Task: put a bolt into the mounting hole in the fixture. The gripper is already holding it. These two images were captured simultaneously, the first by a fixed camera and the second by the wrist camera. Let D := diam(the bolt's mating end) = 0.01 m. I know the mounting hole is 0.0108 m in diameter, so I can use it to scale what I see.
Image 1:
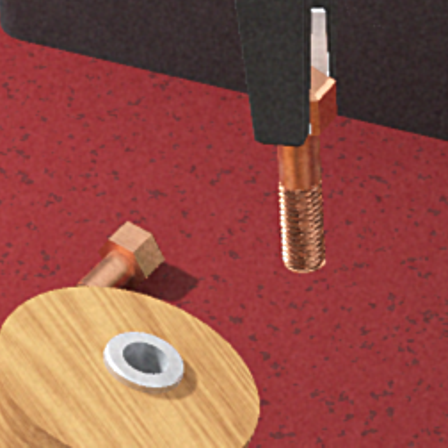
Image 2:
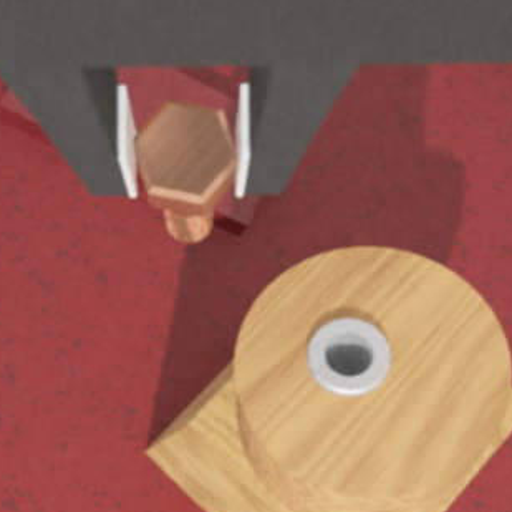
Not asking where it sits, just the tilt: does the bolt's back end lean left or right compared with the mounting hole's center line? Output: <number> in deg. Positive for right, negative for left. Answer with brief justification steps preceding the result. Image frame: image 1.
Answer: Tip at (304, 262)
30 mm back along its center line: (298, 150)
If it were straight, that would be at (345, 158)
The difference has a component of 46.7 px left
At about 4.42 px/mm, that's 46.7 / 4.42 = 10.6 mm
Its back end leans asin(10.6 / 30) = 21° that way, so its tip points right
Answer: -21
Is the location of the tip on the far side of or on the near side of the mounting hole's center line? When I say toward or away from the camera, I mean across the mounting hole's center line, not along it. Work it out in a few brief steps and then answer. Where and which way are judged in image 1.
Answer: Image 1: tip at (304, 262), mounting hole at (145, 358)
Image 2: tip at (189, 220), mounting hole at (349, 354)
Let g be the gap along the axis, d the offset away from image 1's camera, and s the offset to the right in image 1
s ≈ 26.0 mm
In image 1 it looks 32.8 mm out along the axis: 0.8 g + 0.6 d - 0.02 s = 32.8
In image 2 it looks -38.8 mm across the axis (right is positive): -0.96 d - 0.29 s = -38.8
Solving: g = 17.2 mm, d = 32.6 mm
Answer: Far side
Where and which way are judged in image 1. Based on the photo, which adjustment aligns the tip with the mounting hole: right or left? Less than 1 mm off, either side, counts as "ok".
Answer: Left
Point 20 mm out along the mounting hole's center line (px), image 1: (171, 287)
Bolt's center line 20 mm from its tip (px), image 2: (187, 195)
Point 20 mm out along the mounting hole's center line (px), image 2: (358, 310)
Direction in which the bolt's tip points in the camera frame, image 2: [0.01, 0.01, 1.00]
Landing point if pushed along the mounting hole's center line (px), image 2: (194, 262)
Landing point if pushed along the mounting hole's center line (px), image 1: (282, 319)
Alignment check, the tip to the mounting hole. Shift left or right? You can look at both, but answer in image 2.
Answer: Right
